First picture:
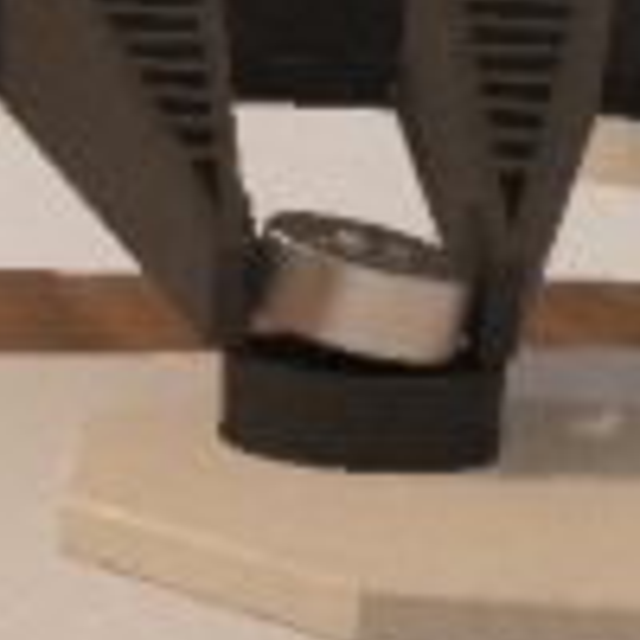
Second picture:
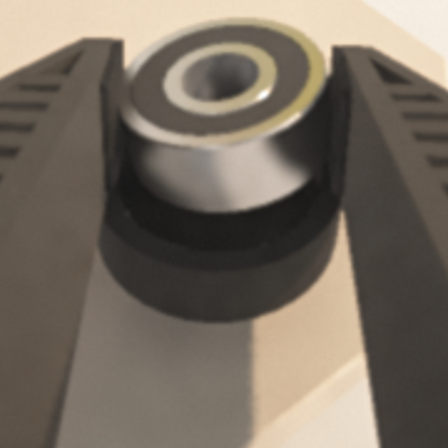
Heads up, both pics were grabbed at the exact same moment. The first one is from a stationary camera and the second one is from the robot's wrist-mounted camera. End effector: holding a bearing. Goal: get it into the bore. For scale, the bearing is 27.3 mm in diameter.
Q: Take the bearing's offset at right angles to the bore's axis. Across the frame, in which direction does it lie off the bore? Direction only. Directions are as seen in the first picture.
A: left
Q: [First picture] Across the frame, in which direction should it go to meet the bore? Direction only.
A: right
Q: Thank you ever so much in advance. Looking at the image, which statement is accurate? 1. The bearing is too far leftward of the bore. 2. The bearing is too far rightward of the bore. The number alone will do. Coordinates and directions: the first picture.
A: 1
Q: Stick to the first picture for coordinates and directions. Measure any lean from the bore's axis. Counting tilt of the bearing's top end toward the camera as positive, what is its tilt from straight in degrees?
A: 3.9°
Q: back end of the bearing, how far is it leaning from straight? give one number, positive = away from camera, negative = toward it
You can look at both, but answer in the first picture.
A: -3.9°
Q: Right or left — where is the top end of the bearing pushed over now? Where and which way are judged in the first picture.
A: It is pushed over to the right.
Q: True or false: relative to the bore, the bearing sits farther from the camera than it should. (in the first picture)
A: False
